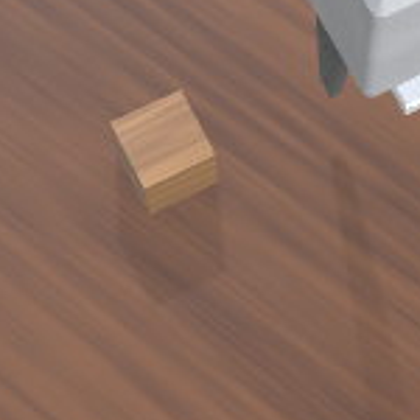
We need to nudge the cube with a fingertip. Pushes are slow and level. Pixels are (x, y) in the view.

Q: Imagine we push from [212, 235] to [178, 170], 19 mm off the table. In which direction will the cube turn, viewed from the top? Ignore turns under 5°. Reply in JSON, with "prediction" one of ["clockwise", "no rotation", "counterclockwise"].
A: {"prediction": "no rotation"}

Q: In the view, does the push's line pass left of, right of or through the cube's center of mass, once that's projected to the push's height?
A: Through it

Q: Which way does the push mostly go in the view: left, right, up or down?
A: up
